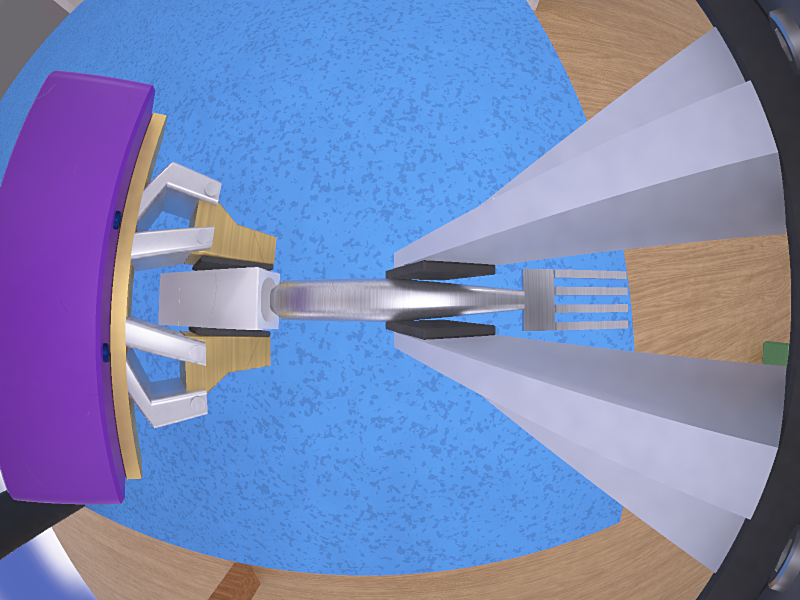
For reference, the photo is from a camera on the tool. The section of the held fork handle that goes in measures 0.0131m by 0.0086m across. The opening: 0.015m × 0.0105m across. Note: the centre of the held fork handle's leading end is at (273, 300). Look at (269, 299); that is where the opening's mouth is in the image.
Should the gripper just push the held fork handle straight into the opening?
Yes. It's lined up and straight, so guide it straight in.
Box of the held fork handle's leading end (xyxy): [269, 288, 277, 312]
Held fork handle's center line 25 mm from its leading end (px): (345, 300)
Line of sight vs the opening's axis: 59.7°
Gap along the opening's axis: 2 mm
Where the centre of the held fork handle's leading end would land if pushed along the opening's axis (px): (268, 300)
